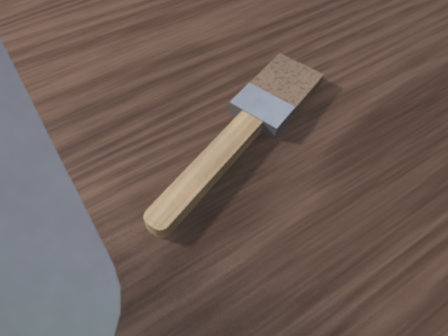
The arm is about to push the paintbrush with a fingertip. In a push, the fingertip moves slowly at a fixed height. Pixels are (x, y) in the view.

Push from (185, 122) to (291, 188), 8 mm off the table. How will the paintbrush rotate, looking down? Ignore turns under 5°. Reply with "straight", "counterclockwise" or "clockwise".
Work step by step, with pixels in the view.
In the view, it goes mostly right.
The center of mass is at (249, 123).
The push's line passes below the center of mass.
Pushing right, below the center of mass, turns it counterclockwise.
Answer: counterclockwise
